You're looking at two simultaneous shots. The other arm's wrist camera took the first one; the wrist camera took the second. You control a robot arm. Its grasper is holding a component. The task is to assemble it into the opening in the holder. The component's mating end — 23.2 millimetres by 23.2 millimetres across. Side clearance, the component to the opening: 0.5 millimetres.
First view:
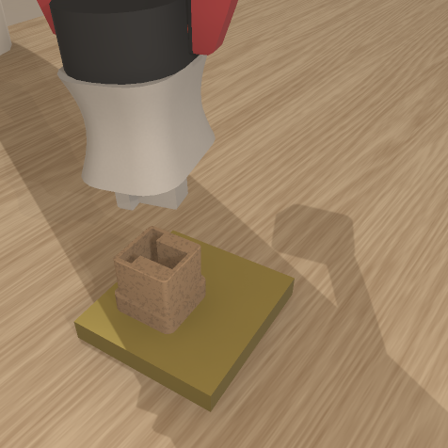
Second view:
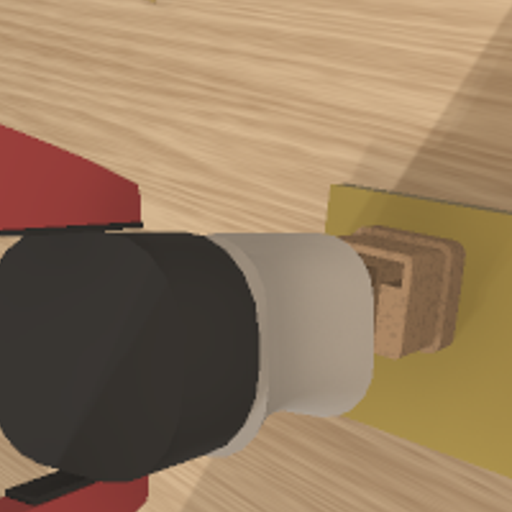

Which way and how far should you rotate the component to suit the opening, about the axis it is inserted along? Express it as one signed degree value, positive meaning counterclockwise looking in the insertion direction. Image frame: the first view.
-10°
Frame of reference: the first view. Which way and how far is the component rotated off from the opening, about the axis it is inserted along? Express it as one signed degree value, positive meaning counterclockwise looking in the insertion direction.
+10°
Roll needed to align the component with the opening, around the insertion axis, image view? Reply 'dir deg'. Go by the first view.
cw 10
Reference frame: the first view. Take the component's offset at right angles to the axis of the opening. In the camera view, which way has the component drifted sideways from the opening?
To the right
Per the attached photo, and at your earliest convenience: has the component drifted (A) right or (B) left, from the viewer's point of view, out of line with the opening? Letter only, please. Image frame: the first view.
A
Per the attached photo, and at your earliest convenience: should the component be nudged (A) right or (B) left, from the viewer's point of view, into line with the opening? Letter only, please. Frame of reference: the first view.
B
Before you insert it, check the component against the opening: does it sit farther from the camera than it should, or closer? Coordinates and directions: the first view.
Farther
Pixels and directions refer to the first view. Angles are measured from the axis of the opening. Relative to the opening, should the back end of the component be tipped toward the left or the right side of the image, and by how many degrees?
Toward the right side, 2 degrees
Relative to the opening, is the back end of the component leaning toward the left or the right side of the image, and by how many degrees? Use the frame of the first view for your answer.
Toward the left side, 2 degrees
